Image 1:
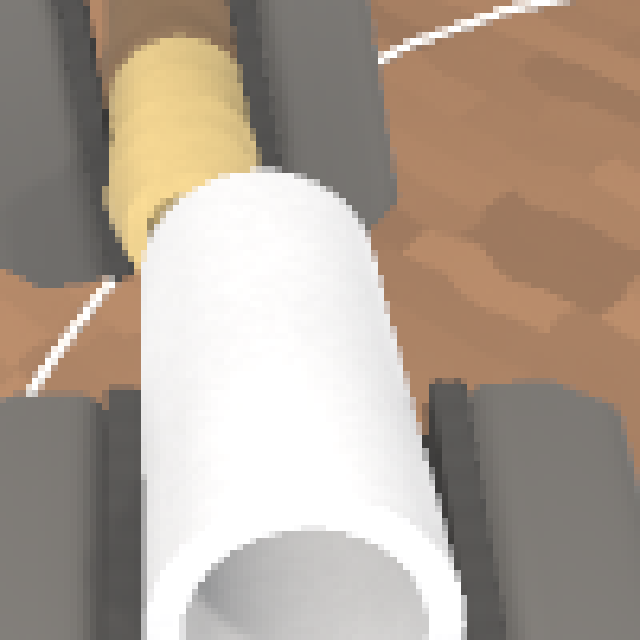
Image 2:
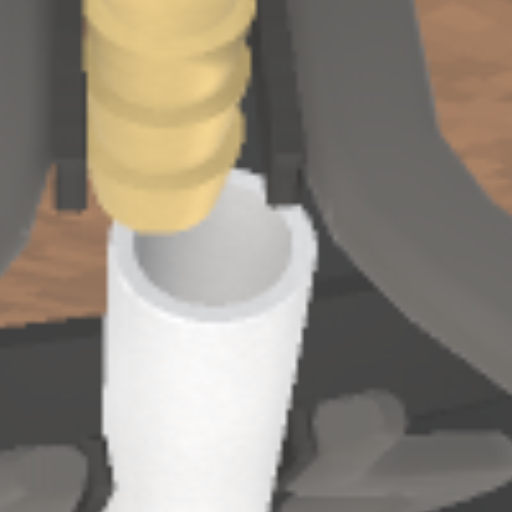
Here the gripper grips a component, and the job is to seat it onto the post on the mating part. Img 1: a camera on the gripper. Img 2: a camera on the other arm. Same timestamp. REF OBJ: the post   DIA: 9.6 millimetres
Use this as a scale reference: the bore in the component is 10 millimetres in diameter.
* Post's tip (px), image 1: [187, 231]
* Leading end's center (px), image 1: [258, 276]
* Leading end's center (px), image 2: [213, 242]
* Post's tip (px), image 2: [157, 184]
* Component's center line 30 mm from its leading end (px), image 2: [188, 461]
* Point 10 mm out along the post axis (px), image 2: [151, 275]
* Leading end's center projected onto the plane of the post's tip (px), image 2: [219, 176]
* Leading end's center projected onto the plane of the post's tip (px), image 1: [252, 229]
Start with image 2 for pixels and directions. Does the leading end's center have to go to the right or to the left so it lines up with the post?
Left
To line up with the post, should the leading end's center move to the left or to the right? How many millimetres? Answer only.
Left, 3.7 mm
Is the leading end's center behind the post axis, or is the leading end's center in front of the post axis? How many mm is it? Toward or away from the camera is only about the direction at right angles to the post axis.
Behind, 1.0 mm
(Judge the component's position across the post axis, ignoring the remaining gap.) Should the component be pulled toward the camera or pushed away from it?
pulled
